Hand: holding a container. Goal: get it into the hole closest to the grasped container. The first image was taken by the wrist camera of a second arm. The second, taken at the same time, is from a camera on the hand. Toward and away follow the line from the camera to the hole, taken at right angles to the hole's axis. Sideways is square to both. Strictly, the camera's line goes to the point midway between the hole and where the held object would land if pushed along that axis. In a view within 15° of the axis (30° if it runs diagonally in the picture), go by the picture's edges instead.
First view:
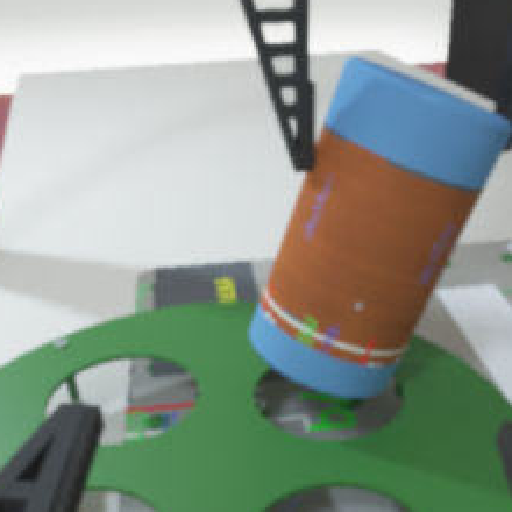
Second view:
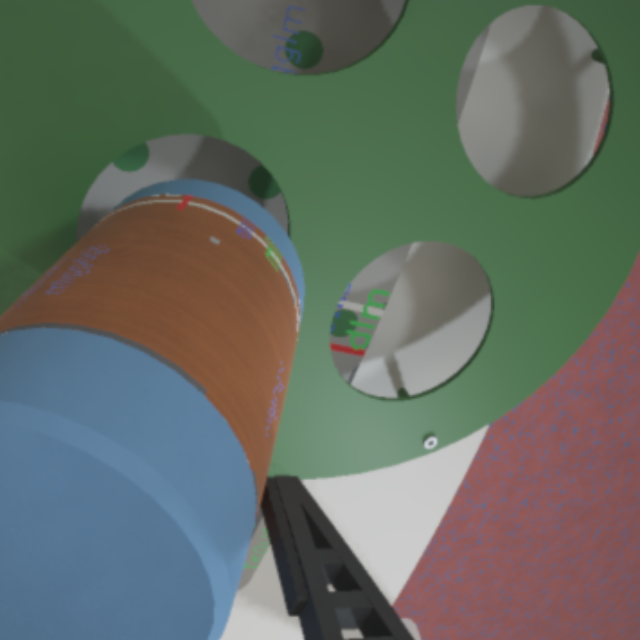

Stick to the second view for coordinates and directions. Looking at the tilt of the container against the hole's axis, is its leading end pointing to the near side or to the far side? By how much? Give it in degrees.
far side, 9 deg

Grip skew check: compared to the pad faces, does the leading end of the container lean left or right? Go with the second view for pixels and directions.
right

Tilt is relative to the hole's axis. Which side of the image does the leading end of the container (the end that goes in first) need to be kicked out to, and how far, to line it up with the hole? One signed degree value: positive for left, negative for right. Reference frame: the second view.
19°

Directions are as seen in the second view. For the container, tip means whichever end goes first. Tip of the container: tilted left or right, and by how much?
Right by 19°

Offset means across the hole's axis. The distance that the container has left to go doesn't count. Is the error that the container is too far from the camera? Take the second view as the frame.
Yes

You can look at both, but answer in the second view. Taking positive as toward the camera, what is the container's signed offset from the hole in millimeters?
-8 mm

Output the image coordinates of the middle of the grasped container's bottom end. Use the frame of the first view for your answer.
[318, 357]

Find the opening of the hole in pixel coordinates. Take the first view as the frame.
[328, 391]

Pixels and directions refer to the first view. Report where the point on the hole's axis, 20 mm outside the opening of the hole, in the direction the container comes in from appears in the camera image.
[329, 352]

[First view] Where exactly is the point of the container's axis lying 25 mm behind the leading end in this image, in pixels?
[340, 305]

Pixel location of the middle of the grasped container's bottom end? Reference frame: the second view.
[195, 283]

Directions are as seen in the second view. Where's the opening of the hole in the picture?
[185, 239]

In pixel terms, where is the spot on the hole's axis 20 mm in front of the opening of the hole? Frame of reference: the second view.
[195, 268]

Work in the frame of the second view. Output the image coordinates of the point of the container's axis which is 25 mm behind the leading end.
[173, 322]

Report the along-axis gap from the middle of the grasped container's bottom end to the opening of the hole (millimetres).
12 mm

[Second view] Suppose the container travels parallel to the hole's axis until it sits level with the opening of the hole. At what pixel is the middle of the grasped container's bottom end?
[189, 265]

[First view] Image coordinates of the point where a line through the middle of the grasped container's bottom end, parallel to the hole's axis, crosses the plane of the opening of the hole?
[318, 381]

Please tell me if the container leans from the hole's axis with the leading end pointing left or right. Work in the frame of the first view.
left

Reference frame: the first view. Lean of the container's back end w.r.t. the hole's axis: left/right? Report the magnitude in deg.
right, 20 deg
